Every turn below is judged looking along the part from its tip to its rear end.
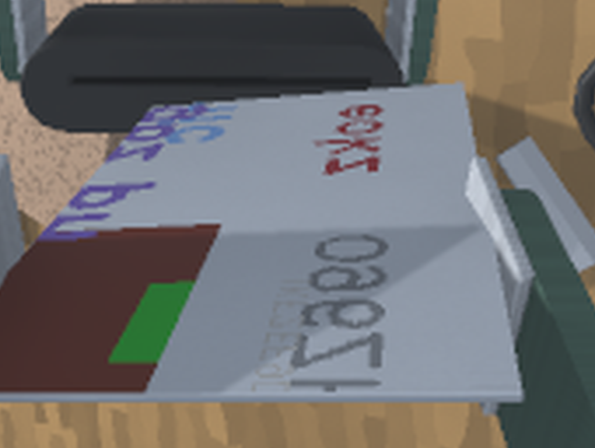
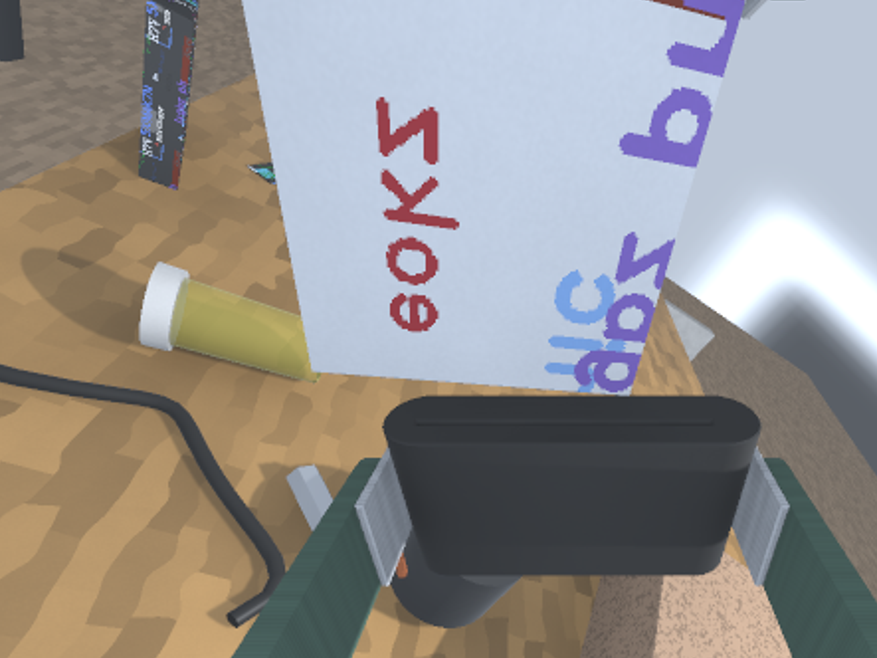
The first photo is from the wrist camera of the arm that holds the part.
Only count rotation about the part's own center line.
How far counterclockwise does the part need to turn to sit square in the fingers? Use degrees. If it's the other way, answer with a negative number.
8
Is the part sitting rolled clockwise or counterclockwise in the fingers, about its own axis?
Clockwise
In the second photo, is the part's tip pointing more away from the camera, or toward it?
Away
